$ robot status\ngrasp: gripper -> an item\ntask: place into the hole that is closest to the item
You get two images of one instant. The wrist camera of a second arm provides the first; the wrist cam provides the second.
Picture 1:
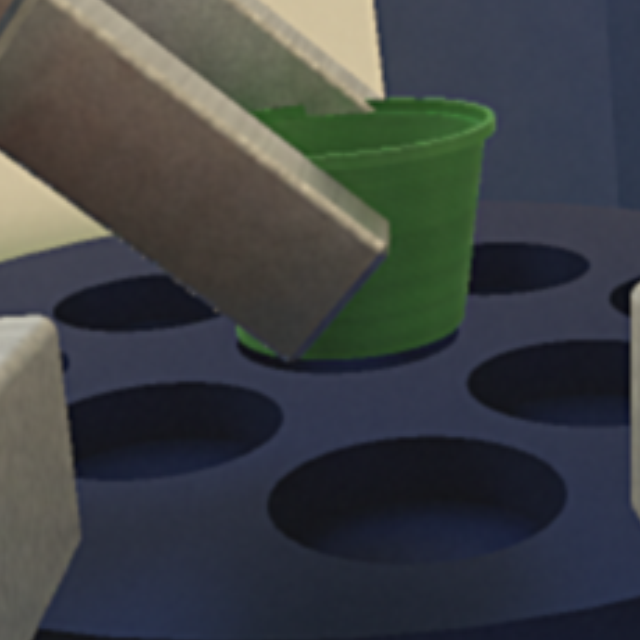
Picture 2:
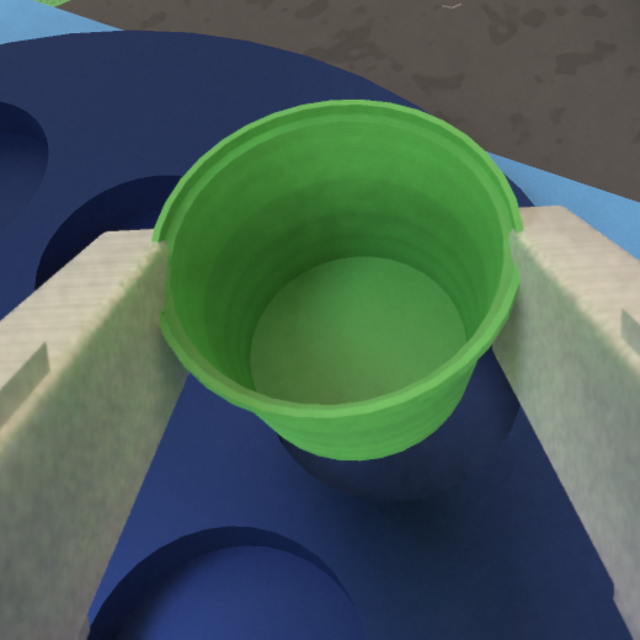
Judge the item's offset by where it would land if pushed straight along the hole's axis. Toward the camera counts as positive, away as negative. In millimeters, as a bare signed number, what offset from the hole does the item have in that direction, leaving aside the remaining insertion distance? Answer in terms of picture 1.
-5.0
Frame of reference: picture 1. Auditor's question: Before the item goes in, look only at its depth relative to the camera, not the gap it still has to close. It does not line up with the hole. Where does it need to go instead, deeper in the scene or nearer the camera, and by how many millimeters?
Nearer the camera, 5.0 mm
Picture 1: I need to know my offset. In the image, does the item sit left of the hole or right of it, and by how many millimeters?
Left of it, 9.2 mm
